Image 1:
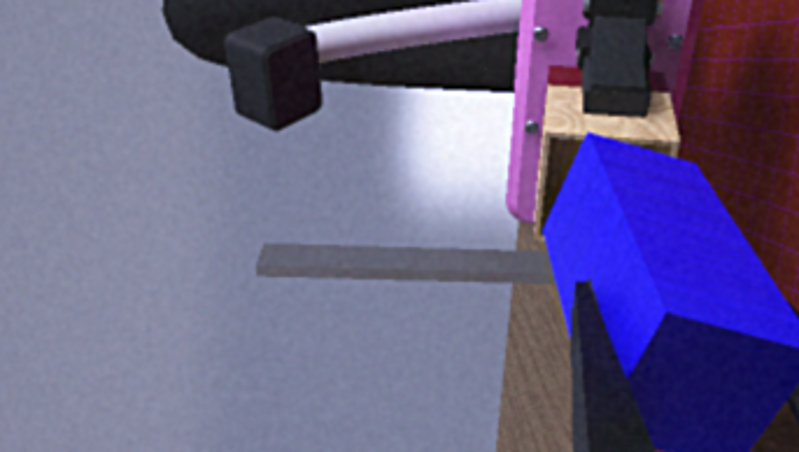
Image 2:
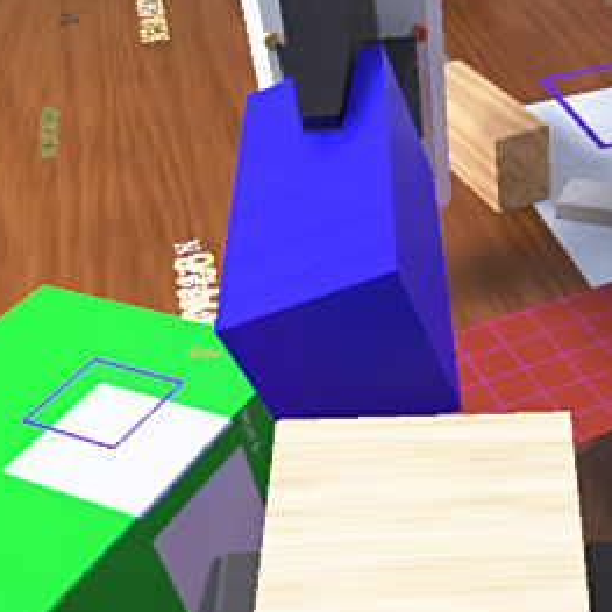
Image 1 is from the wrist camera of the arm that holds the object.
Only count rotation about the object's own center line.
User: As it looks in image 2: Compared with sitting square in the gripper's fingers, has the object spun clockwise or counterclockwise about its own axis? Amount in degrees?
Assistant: Counterclockwise, 17°
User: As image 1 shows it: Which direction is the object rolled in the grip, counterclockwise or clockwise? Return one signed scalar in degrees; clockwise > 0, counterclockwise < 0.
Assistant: 17
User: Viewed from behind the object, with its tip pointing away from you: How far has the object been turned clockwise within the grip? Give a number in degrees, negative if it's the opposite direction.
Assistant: 17
